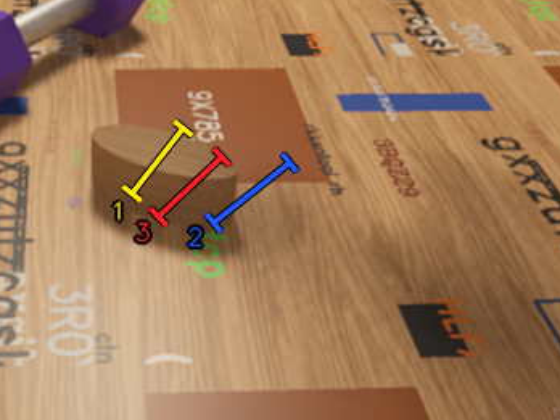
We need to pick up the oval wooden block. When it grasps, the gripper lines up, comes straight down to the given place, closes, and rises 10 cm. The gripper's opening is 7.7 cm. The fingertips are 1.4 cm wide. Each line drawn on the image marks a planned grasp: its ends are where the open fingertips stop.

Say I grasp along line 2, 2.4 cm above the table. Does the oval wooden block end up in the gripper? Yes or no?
No
